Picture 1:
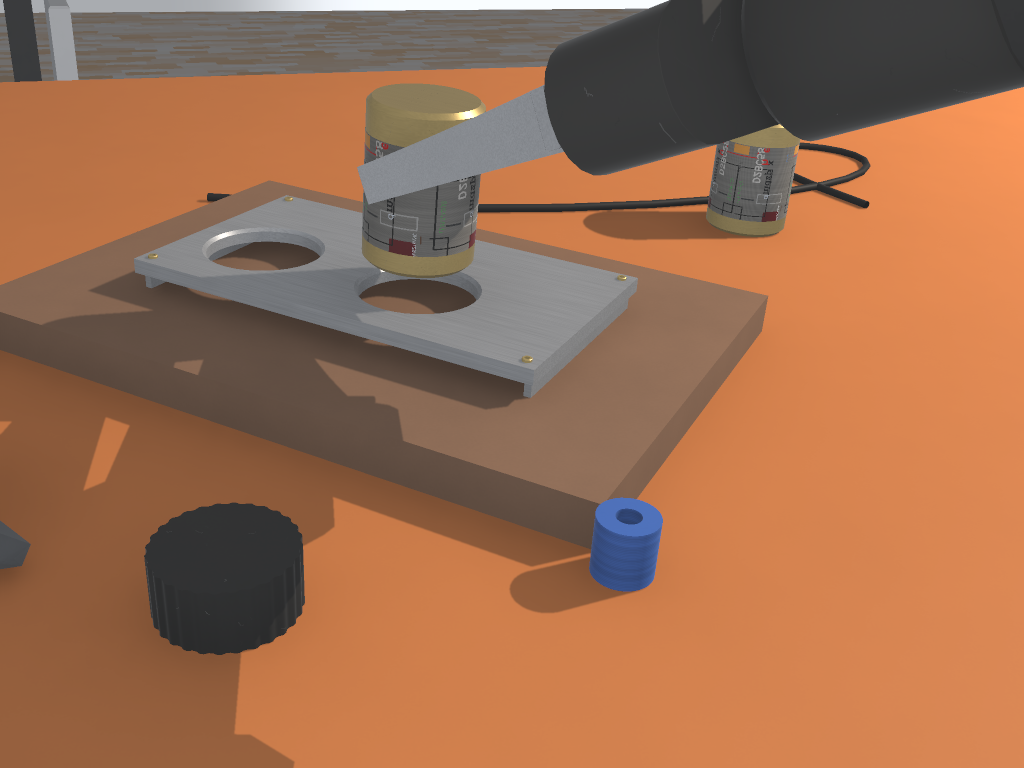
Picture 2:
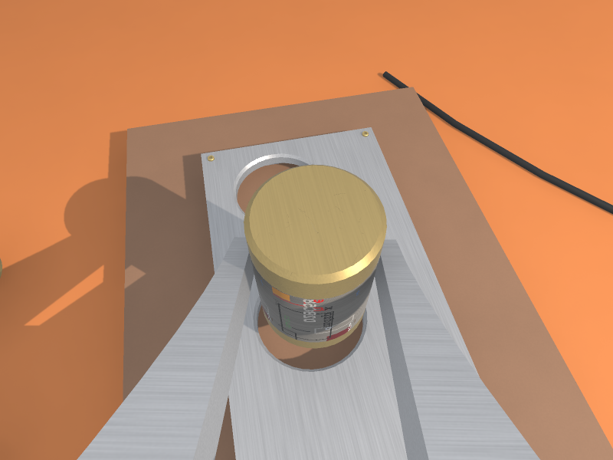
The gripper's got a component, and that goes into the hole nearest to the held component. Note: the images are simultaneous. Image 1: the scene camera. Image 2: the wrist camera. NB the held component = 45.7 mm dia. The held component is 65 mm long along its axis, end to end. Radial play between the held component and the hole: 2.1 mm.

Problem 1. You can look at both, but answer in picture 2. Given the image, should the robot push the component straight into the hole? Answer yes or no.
No. Tilt the component's rear end 2° away from the camera, pivoting on its leading end. Move the component 1.5 mm left and 2.1 mm toward the camera. Then push it straight in.
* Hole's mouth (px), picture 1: (418, 287)
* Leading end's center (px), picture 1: (417, 257)
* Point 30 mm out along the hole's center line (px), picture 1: (419, 218)
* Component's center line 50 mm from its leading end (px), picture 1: (424, 137)
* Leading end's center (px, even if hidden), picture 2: (313, 298)
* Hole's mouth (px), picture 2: (310, 314)
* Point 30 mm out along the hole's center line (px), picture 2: (310, 284)
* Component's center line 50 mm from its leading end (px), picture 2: (314, 240)
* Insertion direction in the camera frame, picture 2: [0.00, 0.56, 0.83]
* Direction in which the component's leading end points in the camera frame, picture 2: [0.00, 0.53, 0.85]
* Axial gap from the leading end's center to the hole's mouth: 12.6 mm
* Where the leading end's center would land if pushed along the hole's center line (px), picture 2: (313, 310)
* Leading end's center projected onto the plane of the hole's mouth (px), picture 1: (417, 285)
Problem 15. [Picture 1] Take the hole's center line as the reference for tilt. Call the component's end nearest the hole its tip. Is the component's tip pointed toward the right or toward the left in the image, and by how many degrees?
Toward the left, 2°
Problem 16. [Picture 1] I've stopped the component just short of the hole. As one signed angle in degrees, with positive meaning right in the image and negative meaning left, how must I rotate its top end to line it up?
-2°
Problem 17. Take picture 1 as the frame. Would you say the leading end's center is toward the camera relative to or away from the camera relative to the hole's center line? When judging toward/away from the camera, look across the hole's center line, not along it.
Away
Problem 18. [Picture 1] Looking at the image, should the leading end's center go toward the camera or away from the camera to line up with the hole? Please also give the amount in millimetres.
Toward, 2.5 mm
